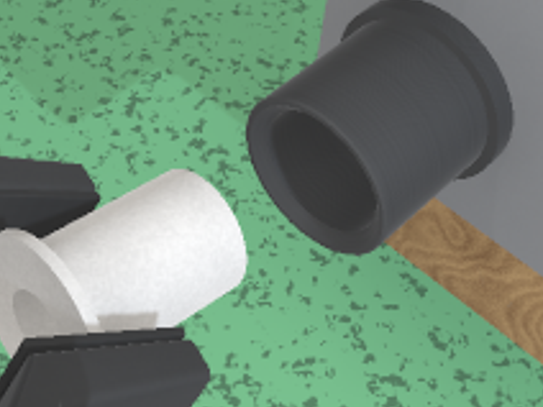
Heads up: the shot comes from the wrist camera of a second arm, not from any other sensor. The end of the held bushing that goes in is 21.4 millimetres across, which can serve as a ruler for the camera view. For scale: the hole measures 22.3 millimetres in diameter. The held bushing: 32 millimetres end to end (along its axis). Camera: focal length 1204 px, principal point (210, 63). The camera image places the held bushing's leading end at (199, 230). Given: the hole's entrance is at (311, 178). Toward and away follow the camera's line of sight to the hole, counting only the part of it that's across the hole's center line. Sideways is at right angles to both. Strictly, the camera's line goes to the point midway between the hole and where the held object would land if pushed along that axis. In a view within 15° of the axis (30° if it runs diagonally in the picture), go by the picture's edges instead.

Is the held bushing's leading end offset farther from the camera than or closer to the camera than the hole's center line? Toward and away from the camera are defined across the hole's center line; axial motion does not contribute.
Farther
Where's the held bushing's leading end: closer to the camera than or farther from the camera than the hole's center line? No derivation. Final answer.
Farther
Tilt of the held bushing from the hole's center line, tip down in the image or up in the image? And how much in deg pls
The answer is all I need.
6° down
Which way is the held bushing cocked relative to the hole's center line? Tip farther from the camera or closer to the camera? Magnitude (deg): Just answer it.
6° farther
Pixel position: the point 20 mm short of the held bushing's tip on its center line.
(102, 286)
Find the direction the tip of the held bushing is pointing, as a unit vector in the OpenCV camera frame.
[0.72, -0.35, 0.60]
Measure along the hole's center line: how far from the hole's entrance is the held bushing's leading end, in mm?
13.0 mm
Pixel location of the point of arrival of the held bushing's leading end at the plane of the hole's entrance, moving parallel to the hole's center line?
(255, 186)
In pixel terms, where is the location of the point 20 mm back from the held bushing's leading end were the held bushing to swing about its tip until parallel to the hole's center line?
(106, 302)
